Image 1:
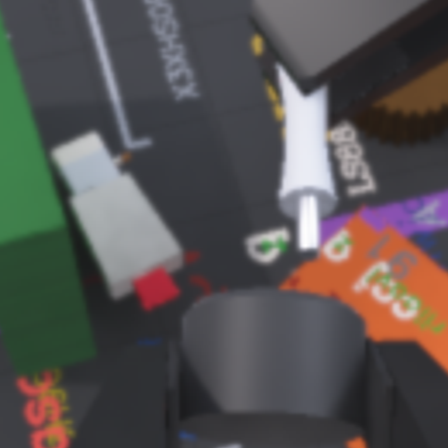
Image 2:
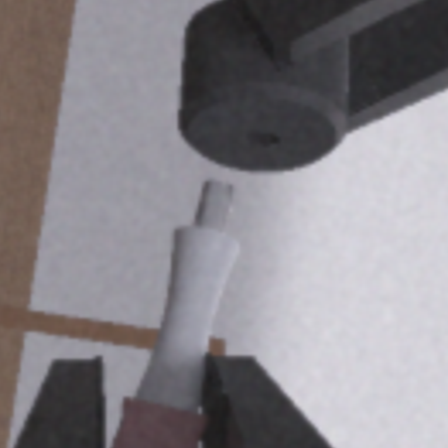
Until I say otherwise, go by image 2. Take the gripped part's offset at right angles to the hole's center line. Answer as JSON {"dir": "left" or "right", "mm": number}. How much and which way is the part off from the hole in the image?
{"dir": "left", "mm": 6}
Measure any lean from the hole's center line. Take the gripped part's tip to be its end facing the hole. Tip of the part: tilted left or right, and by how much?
Right by 10°
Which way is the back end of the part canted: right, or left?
It's canted left.
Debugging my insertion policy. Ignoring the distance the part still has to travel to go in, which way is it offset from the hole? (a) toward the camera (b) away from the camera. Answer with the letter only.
a
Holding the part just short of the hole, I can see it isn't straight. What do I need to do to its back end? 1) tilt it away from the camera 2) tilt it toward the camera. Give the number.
2
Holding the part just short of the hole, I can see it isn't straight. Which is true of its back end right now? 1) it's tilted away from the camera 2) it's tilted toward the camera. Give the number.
1
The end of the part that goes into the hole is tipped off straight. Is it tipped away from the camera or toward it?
toward
